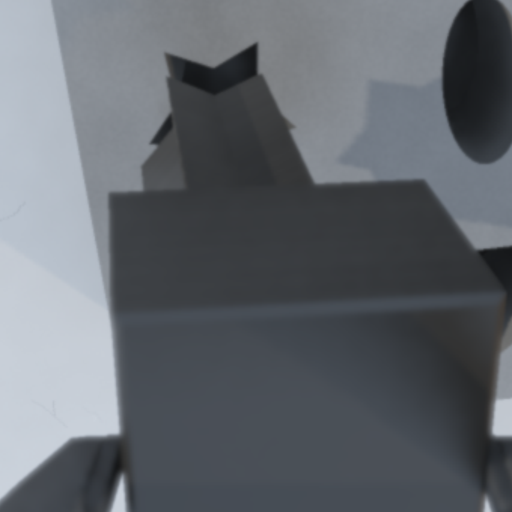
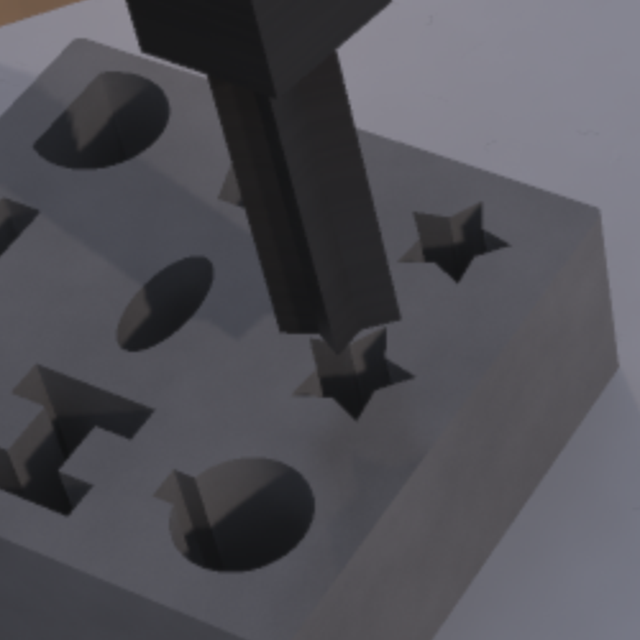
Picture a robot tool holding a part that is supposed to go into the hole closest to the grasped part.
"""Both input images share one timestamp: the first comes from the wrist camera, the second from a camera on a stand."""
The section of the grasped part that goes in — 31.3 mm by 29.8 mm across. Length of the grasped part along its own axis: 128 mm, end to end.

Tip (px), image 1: (216, 139)
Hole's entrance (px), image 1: (219, 111)
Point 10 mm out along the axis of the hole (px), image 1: (218, 121)
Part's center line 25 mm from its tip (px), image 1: (227, 178)
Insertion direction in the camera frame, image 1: [-0.05, -0.43, 0.90]
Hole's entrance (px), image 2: (351, 371)
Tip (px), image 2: (341, 313)
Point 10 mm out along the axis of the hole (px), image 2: (345, 346)
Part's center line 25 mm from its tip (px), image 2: (322, 238)
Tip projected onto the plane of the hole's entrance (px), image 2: (355, 369)
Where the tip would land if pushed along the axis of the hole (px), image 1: (217, 116)
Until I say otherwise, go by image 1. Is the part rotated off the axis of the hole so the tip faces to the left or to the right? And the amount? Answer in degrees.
Left, 5.7°
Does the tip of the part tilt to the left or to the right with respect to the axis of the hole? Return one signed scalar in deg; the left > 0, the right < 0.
5.7
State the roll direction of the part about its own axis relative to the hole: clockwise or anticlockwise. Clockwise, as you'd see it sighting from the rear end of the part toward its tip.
Clockwise
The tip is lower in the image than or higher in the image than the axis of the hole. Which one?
Lower
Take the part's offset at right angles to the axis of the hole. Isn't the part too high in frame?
No
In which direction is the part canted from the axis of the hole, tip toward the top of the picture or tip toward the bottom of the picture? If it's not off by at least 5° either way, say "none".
none
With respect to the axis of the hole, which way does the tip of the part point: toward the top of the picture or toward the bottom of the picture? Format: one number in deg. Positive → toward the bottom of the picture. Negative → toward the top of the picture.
-3.8
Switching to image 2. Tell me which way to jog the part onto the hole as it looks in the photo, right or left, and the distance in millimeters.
Left, 1 millimeter
